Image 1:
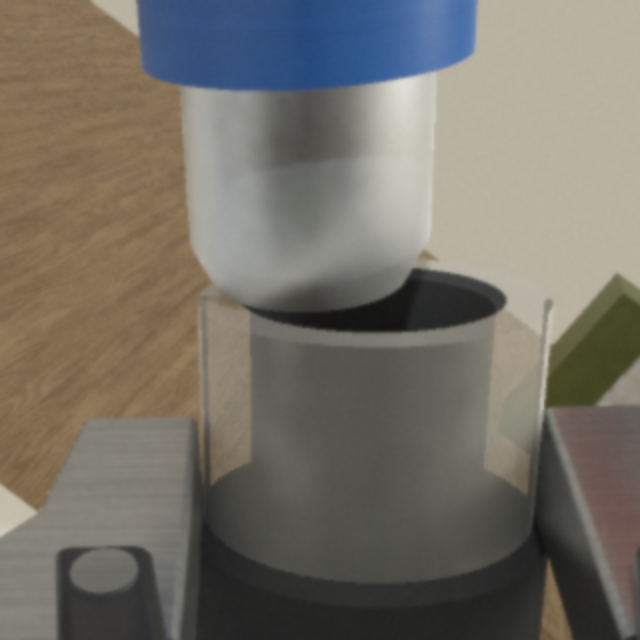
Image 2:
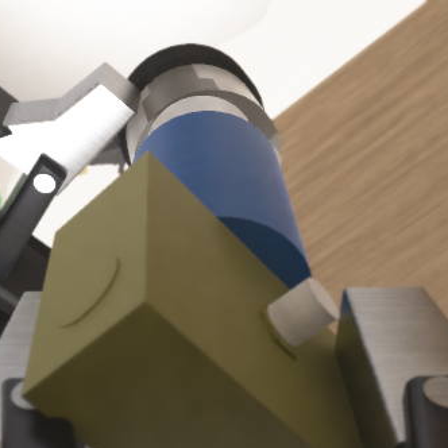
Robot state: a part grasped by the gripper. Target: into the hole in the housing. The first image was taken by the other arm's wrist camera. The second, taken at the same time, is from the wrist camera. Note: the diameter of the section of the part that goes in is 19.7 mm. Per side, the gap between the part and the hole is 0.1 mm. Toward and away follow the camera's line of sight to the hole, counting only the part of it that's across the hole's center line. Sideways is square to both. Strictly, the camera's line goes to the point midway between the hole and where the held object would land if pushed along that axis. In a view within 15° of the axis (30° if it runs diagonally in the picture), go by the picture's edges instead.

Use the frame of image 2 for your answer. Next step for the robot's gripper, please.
Swing the part's rear end 7° to the right, pivoting on its tip. Move the part 5.6 mm further from the camera. Then slide it straight in.
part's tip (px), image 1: x=309, y=275
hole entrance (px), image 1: x=371, y=296
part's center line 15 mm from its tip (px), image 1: x=306, y=92
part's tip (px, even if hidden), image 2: x=199, y=139
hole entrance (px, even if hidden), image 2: x=207, y=164
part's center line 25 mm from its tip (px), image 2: x=206, y=202
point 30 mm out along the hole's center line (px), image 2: x=237, y=231
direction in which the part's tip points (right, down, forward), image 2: [0.05, -0.58, 0.81]
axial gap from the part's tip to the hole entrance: 1.2 mm
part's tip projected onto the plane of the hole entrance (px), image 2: x=198, y=137
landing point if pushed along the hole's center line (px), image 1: x=309, y=288
